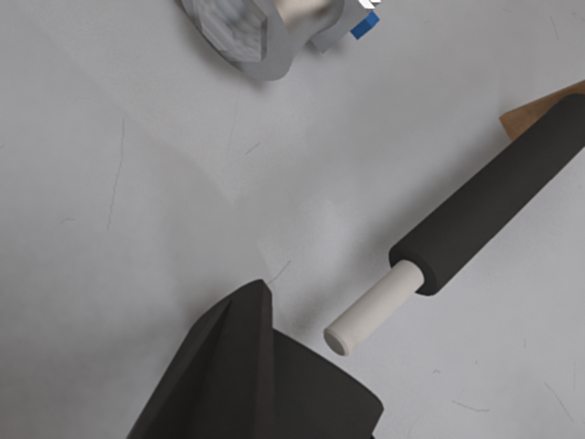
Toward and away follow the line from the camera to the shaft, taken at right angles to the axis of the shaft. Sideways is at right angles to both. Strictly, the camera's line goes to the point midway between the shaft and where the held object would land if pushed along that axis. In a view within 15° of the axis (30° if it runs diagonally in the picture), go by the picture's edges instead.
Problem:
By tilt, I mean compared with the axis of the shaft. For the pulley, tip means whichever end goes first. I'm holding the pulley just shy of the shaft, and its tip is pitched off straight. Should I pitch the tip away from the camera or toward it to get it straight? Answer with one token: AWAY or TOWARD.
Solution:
AWAY

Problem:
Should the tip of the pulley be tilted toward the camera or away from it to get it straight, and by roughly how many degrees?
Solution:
Away from the camera, 13°

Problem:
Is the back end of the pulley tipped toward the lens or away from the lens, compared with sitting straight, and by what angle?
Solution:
Away from the lens, 13°

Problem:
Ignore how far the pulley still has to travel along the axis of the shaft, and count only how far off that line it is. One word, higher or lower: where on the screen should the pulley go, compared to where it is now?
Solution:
lower

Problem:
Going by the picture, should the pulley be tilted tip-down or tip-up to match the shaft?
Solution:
tip-down

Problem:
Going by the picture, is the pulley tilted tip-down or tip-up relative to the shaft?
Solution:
tip-up
